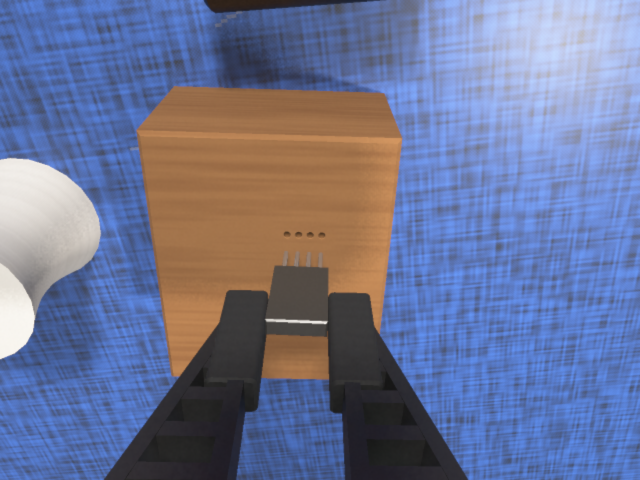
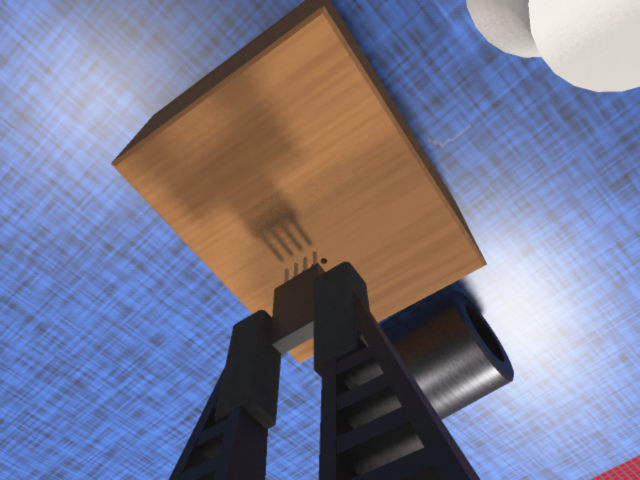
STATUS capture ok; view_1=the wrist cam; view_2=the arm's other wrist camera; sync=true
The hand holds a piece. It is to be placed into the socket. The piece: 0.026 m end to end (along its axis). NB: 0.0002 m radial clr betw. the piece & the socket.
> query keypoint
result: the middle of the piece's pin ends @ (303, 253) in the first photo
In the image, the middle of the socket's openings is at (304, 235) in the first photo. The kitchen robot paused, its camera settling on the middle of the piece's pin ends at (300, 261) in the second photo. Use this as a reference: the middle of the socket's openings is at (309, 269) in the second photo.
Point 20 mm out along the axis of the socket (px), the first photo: (302, 288)
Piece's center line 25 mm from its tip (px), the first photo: (296, 326)
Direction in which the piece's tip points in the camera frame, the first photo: [0.02, -0.50, 0.86]
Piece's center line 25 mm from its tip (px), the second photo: (300, 333)
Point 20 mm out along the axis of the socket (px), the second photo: (308, 324)
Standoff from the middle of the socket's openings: 1.7 mm
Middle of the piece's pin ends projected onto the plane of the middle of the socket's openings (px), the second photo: (301, 257)
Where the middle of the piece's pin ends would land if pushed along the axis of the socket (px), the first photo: (303, 249)

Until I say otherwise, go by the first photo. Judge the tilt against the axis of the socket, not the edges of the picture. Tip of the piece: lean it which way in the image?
Left

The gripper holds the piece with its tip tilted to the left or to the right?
The tip is tilted to the right.

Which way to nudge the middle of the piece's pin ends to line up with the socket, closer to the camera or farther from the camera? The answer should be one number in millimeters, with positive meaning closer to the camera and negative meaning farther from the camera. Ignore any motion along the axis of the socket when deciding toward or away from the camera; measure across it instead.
3.6

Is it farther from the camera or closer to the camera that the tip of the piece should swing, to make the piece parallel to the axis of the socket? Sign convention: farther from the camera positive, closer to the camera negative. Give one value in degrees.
-0.1

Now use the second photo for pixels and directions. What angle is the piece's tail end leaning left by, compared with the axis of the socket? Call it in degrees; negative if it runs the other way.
-1.4

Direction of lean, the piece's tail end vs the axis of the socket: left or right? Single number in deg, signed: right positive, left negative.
1.4
